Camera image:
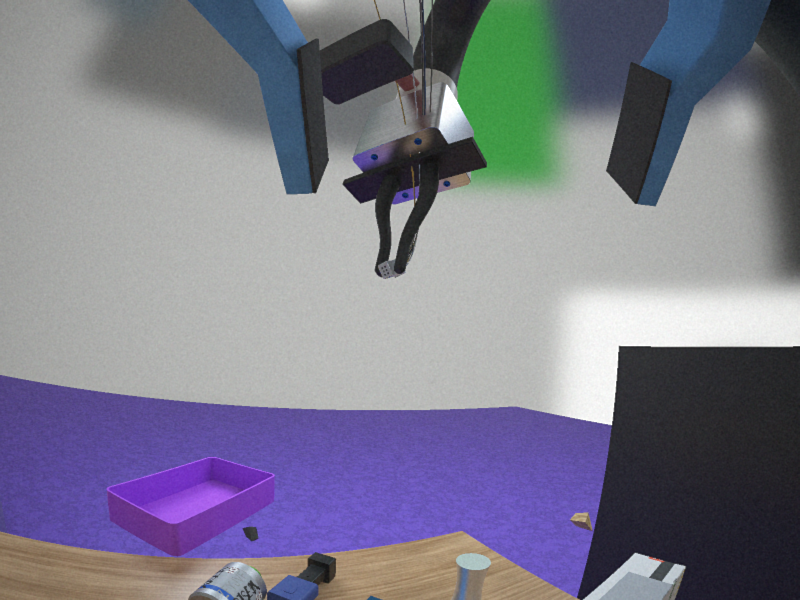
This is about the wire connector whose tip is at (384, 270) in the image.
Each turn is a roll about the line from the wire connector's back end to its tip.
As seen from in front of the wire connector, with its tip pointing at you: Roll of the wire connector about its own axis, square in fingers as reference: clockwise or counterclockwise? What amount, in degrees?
15 degrees counterclockwise

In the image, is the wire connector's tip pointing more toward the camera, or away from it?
toward

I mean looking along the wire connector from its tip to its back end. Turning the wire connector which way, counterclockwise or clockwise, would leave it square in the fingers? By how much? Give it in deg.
15 degrees clockwise

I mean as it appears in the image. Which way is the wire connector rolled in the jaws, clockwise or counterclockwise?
counterclockwise
